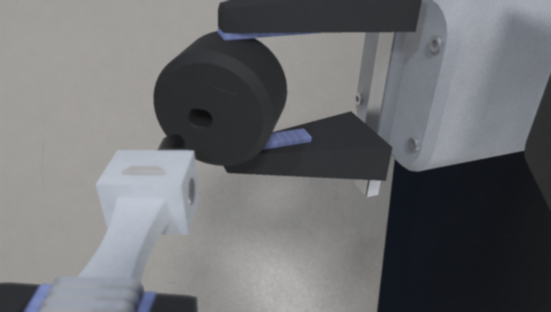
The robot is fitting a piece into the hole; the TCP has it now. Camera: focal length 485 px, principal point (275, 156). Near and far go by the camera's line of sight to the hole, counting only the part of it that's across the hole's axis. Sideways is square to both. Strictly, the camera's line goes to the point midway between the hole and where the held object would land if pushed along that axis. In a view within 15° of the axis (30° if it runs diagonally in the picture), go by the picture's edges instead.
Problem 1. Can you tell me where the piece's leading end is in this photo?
(176, 137)
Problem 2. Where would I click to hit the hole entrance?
(199, 118)
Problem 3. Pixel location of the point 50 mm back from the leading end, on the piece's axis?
(113, 276)
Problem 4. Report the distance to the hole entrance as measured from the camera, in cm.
13.7 cm
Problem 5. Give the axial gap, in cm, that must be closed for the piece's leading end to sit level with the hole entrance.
0.90 cm
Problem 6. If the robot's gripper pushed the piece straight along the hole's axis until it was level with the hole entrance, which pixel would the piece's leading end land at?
(188, 123)
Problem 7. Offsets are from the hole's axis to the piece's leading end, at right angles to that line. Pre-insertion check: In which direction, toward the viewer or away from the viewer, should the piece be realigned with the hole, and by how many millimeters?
Toward the viewer, 3.6 mm
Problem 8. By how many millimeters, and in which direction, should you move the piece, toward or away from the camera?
3.6 mm toward the camera
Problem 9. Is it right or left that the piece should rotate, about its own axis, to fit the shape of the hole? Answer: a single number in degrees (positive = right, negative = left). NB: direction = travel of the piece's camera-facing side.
4
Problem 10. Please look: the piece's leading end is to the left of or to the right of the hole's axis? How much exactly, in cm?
Left, 0.16 cm
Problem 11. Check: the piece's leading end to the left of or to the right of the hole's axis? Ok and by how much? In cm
Left, 0.16 cm
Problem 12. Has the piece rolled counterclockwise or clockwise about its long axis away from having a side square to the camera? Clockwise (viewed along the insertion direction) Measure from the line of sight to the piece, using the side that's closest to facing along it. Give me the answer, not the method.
Counterclockwise
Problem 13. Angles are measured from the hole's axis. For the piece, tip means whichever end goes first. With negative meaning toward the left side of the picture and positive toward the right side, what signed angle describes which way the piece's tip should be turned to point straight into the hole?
+8°
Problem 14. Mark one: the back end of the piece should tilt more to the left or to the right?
left
